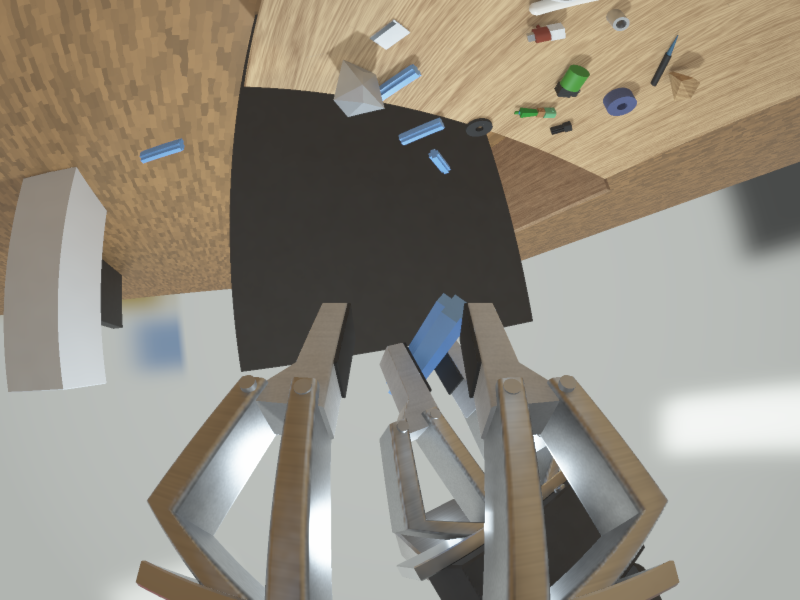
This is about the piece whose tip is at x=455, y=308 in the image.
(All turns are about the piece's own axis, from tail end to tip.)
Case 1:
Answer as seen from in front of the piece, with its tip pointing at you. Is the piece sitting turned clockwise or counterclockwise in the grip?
counterclockwise

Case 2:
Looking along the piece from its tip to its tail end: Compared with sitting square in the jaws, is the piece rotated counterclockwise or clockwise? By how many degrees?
counterclockwise, 31.9°

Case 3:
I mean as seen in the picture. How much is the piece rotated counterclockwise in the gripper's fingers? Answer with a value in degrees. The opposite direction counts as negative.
+31.9

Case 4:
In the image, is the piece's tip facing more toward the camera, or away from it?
toward
